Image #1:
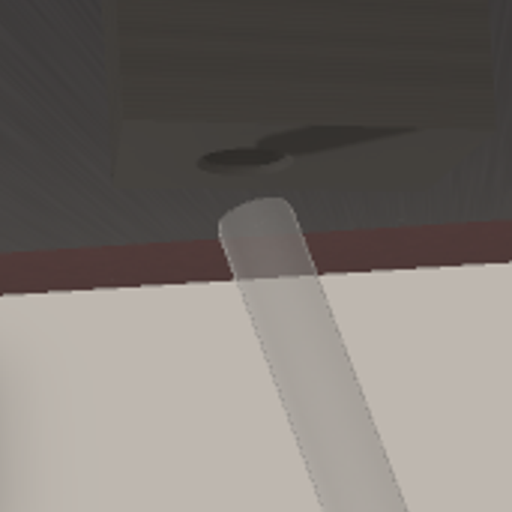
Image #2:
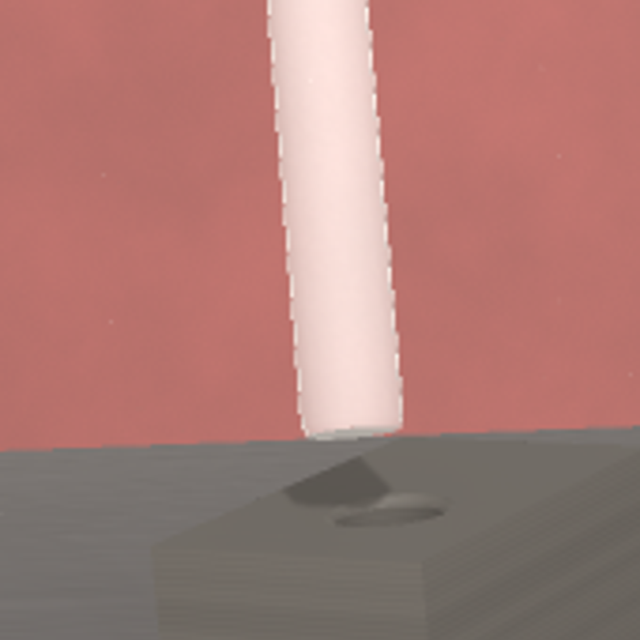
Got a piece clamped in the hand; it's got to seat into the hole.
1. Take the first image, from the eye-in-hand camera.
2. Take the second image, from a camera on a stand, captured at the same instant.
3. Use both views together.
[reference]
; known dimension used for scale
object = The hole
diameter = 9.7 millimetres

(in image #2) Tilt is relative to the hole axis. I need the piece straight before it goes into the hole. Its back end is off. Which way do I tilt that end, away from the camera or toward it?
Toward the camera.

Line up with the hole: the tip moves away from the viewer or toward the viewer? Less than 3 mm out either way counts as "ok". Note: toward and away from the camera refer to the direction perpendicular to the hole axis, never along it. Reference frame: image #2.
ok

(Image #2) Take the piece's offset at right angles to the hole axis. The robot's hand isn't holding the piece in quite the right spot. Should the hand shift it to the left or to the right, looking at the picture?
It should shift it to the right.

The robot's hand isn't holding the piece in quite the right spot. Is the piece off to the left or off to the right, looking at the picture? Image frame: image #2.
It's off to the left.

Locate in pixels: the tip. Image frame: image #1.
(252, 213)

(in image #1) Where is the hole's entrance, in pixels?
(245, 162)

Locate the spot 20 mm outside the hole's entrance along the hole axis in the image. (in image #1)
(255, 333)

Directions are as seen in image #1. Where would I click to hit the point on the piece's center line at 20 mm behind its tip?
(313, 375)

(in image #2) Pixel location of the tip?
(353, 433)

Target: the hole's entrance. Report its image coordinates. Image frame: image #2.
(389, 510)

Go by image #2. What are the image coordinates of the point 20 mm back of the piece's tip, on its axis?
(334, 207)

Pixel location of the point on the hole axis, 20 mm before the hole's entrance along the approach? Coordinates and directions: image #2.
(369, 283)

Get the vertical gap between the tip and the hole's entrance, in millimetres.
6.7

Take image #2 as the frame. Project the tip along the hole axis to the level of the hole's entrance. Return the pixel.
(360, 508)

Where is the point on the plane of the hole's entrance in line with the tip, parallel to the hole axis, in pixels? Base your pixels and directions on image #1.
(249, 155)
